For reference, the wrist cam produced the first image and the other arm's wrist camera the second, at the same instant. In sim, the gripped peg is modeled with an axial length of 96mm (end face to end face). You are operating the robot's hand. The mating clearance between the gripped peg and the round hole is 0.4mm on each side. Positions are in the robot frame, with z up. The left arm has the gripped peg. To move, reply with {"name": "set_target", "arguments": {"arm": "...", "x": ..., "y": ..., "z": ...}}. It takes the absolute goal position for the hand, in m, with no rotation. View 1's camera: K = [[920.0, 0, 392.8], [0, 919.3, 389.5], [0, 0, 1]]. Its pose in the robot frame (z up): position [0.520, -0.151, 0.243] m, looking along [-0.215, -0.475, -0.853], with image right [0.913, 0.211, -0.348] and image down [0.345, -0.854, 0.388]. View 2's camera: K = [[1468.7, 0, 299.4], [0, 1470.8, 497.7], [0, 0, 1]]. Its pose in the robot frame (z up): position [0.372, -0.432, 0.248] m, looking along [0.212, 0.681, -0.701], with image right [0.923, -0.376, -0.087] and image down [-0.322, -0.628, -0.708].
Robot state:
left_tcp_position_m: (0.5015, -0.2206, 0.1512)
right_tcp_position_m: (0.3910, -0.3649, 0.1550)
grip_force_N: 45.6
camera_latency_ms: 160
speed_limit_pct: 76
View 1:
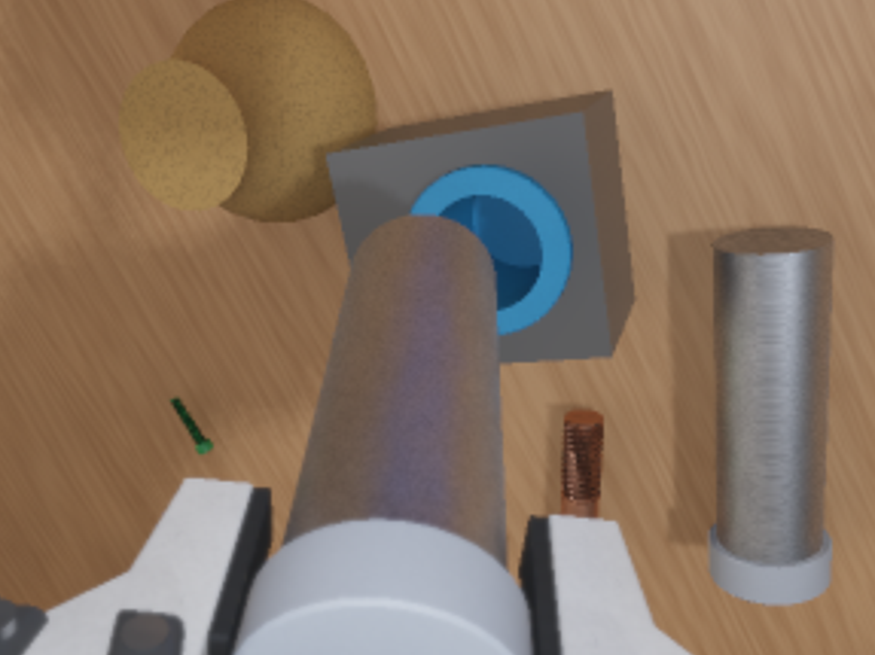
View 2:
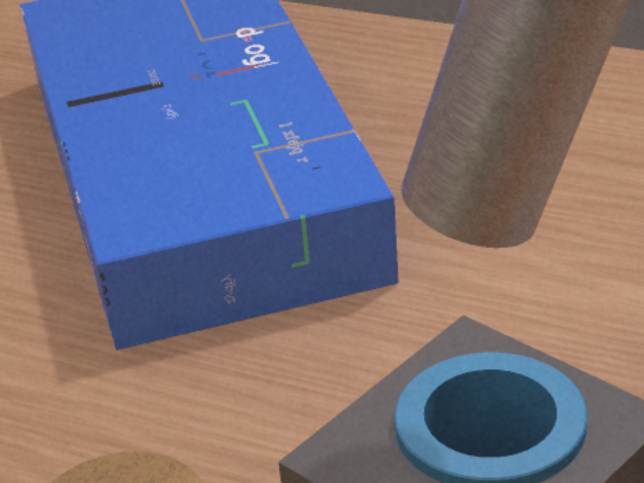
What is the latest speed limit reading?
76%
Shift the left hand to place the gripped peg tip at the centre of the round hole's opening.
{"name": "set_target", "arguments": {"arm": "left", "x": 0.5024, "y": -0.2282, "z": 0.1034}}
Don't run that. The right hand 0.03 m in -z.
{"name": "set_target", "arguments": {"arm": "right", "x": 0.3910, "y": -0.3649, "z": 0.1250}}
